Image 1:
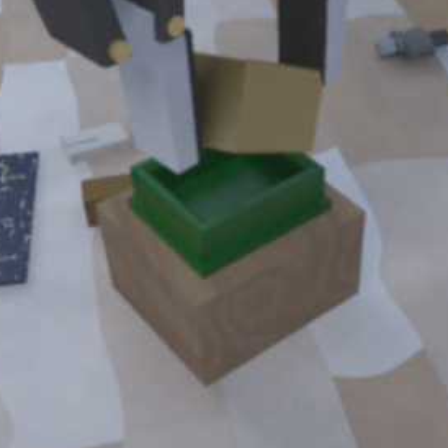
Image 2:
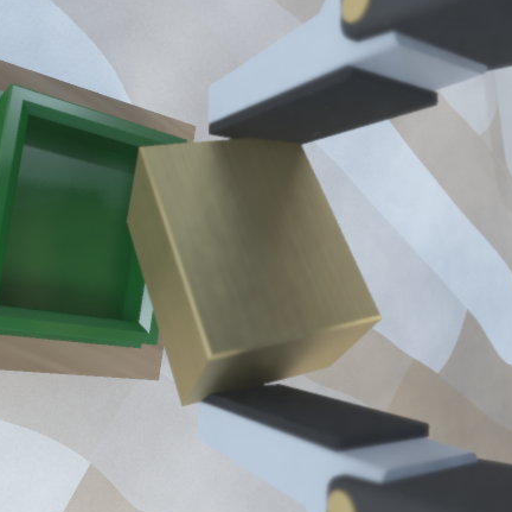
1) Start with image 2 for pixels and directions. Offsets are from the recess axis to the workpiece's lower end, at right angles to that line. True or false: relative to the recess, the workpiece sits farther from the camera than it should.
True

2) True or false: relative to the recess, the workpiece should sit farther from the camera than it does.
False

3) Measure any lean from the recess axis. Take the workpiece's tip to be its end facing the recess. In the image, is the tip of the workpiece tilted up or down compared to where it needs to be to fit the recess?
down

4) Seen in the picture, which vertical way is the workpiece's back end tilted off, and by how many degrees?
Up, 29.7°

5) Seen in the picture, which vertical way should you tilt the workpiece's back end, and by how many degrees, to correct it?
Down, 29.7°

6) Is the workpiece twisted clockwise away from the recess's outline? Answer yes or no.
No

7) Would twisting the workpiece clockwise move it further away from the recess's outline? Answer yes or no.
No

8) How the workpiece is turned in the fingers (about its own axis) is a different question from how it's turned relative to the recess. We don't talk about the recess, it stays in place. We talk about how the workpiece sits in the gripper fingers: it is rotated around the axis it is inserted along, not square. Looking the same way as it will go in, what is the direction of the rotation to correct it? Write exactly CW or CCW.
CW

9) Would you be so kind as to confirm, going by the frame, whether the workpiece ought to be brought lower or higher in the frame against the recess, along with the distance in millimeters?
Higher, 16.1 mm

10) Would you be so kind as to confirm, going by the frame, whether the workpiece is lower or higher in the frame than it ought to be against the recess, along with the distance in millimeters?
Lower, 16.1 mm

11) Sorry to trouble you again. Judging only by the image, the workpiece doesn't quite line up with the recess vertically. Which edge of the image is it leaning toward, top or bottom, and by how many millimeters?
Bottom, 16.1 mm

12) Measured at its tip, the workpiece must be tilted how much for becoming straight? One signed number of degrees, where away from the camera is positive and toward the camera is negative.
-13.8°
